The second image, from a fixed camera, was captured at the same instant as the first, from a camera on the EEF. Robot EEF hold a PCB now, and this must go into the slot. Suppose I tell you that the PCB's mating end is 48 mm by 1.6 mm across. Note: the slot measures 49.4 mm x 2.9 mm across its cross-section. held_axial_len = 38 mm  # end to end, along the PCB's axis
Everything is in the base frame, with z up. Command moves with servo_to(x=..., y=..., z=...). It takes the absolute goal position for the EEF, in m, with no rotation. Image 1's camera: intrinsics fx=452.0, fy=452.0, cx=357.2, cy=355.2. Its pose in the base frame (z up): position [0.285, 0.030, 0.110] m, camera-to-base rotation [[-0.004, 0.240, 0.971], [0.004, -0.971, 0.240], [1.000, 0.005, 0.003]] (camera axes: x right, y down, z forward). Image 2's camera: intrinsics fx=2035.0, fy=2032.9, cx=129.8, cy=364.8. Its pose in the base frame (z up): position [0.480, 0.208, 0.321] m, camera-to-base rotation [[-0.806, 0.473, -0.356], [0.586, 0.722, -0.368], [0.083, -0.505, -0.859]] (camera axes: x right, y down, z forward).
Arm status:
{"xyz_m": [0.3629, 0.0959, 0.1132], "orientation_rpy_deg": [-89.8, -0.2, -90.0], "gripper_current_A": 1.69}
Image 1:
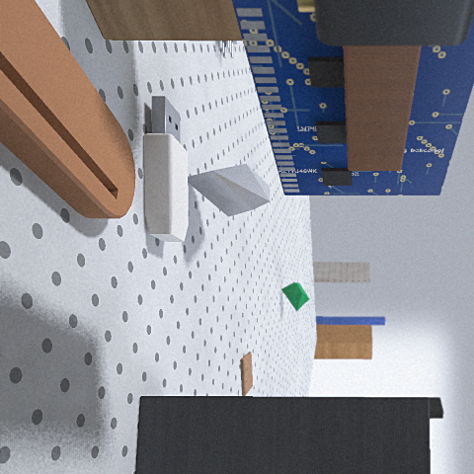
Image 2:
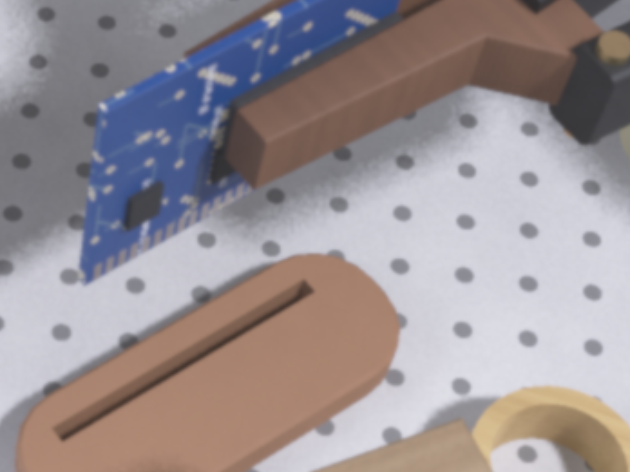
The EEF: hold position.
servo_to(x=0.3629, y=0.0959, z=0.1132)
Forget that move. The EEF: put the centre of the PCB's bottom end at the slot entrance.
servo_to(x=0.3635, y=0.0959, z=0.0717)
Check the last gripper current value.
1.69 A
